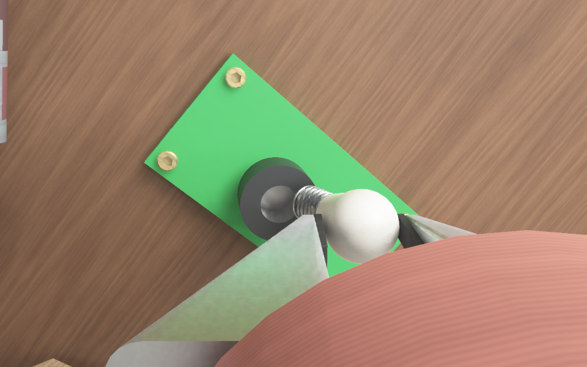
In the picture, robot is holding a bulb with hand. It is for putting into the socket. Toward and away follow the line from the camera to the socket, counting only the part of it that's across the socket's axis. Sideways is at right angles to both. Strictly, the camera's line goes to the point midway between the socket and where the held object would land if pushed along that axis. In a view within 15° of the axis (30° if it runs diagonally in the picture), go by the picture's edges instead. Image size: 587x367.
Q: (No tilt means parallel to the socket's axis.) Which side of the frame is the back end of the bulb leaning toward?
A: Right
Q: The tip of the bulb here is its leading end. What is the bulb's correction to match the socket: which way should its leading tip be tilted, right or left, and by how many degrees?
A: Right, 23.0 degrees
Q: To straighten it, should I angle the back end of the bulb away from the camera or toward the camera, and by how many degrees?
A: Toward the camera, 15.1 degrees
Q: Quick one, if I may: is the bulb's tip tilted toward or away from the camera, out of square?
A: Toward
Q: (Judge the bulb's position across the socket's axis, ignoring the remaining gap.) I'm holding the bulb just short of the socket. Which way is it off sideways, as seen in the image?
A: Right.
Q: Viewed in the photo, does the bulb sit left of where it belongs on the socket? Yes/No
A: No
